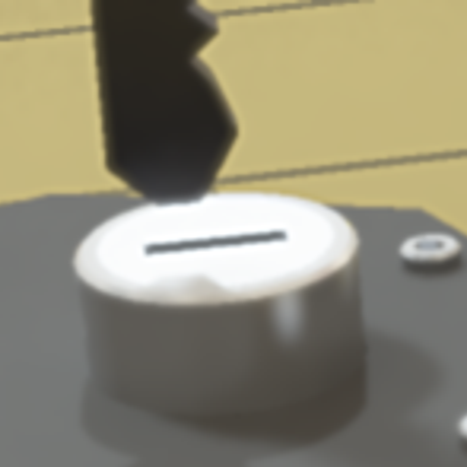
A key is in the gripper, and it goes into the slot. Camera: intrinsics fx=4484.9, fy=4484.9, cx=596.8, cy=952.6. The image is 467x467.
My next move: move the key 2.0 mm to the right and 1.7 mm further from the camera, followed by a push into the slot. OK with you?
No. Tilt the key's top 10° further from the camera, pivoting on its leading end. Then make that move, and push it straight in.

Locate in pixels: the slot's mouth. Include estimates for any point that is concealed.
[215, 243]

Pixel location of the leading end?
[178, 198]

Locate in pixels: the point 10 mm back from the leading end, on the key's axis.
[166, 54]

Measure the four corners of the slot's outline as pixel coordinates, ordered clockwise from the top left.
[140, 243], [286, 228], [290, 242], [143, 258]

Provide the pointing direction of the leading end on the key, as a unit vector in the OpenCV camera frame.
[0.01, 0.76, 0.65]

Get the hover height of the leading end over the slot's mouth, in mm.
3.8 mm

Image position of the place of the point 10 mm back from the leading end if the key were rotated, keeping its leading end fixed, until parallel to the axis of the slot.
[162, 42]

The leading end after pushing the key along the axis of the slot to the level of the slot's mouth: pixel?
[184, 256]
